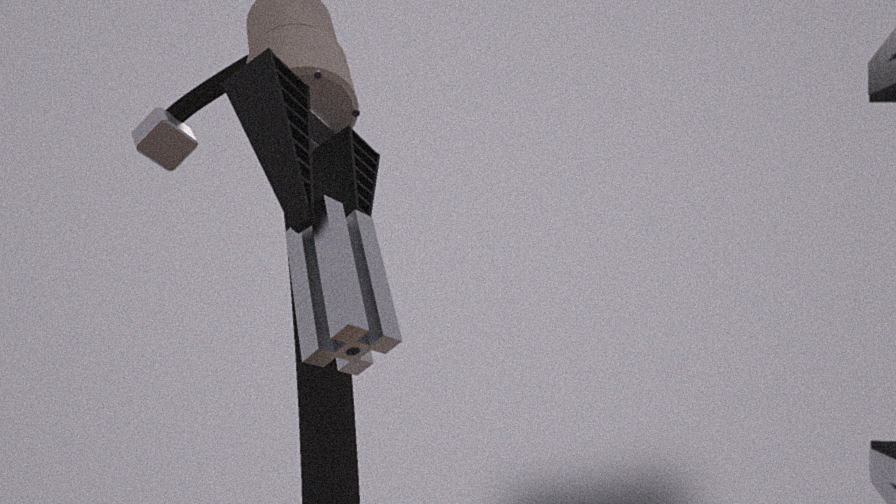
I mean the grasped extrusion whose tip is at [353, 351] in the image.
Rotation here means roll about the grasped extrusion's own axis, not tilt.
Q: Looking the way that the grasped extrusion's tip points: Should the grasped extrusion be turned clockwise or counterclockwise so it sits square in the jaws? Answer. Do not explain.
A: Counterclockwise
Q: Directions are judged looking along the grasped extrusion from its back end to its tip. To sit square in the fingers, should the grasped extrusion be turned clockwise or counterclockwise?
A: Counterclockwise
